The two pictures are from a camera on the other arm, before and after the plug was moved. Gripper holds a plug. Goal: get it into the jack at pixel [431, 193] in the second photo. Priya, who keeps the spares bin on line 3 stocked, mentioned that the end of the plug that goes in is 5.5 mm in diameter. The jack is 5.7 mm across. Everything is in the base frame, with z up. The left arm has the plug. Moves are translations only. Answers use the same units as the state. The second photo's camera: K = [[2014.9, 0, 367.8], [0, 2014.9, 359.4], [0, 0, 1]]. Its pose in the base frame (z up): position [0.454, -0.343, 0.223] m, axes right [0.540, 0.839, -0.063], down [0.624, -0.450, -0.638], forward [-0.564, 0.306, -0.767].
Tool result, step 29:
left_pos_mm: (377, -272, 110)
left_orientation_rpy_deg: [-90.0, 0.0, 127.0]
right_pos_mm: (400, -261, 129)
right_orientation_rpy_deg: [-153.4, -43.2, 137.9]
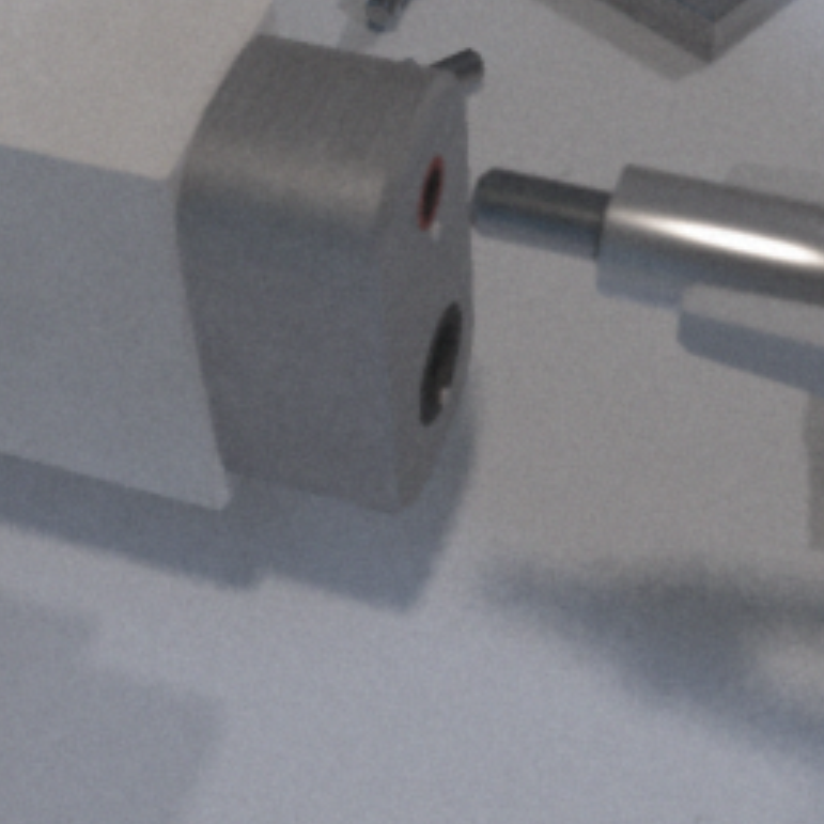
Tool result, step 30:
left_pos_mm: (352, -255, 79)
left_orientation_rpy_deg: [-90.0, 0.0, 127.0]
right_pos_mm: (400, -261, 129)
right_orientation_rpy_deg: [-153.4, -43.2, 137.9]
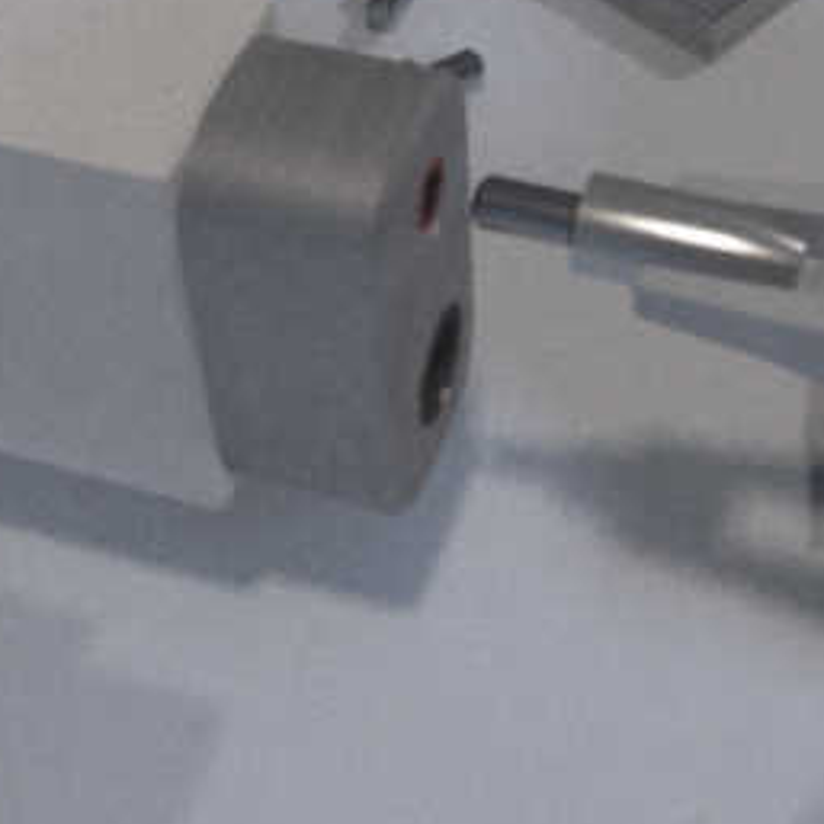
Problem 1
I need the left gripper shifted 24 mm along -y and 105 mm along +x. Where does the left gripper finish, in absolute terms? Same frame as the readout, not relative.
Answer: (457, -279, 79)

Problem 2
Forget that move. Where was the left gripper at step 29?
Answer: (377, -272, 110)
